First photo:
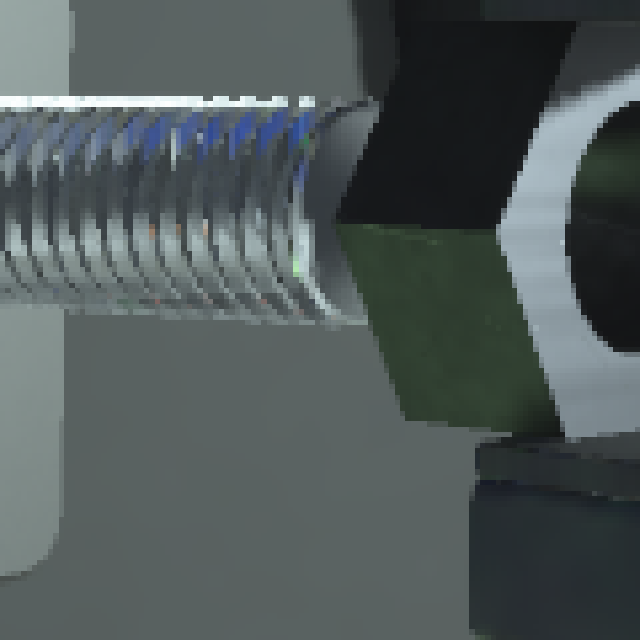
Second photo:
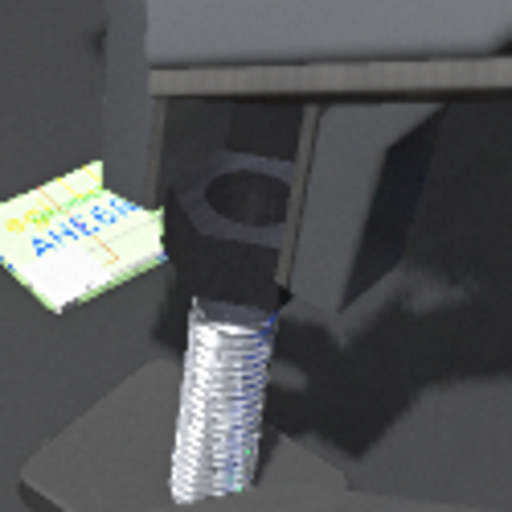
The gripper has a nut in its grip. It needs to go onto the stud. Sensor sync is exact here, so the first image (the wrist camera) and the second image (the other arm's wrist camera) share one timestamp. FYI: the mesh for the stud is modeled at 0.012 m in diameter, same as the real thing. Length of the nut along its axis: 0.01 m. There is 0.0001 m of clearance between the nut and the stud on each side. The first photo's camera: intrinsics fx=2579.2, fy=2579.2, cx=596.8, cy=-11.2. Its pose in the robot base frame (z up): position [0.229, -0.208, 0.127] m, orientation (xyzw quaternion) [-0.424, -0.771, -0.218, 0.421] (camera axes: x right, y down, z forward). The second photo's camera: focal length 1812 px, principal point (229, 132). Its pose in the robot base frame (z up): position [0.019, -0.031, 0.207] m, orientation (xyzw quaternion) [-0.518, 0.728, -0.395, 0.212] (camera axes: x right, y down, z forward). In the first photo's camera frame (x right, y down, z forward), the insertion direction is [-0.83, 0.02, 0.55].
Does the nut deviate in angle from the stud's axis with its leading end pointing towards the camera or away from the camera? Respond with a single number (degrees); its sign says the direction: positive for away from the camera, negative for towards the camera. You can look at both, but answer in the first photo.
+4

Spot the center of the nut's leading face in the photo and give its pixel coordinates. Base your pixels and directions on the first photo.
(479, 217)

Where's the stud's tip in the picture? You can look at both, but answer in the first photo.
(368, 213)

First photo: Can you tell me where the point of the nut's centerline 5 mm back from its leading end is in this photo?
(558, 222)

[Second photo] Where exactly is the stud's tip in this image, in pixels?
(236, 300)

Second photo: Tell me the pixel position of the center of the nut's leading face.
(242, 260)

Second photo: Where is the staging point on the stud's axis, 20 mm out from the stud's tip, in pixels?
(252, 183)

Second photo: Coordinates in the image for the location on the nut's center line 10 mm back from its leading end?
(251, 199)

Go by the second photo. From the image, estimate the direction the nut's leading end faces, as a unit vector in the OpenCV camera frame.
[-0.12, 0.83, 0.55]

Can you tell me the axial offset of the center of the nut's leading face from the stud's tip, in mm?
7 mm

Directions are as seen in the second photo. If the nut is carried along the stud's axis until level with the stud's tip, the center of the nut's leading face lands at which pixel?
(236, 301)

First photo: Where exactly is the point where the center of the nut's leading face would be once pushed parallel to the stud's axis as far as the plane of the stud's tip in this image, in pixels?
(368, 213)

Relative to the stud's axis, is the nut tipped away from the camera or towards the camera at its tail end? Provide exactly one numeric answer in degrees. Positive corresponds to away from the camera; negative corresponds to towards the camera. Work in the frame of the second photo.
+4
